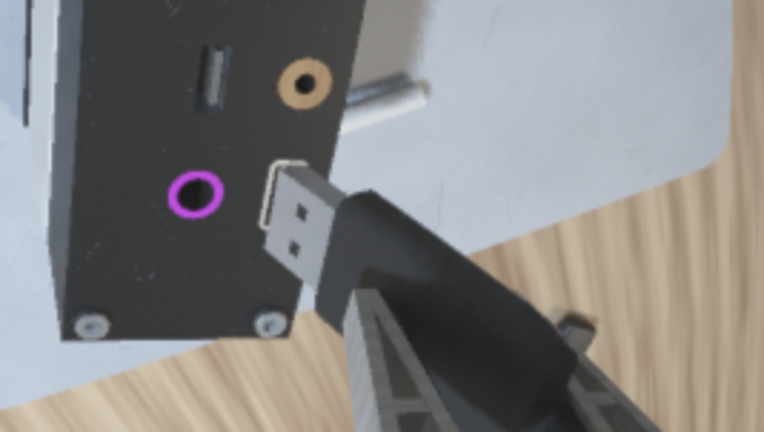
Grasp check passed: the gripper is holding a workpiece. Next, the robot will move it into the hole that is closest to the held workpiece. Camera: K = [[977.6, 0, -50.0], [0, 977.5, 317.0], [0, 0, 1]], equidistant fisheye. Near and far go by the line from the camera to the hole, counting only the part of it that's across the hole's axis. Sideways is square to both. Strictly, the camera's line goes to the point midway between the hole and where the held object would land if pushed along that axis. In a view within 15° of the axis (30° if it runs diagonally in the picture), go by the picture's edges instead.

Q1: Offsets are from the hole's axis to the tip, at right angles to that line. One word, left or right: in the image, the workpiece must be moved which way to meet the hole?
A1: left

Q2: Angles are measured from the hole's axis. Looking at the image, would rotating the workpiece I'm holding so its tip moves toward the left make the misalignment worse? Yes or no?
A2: Yes
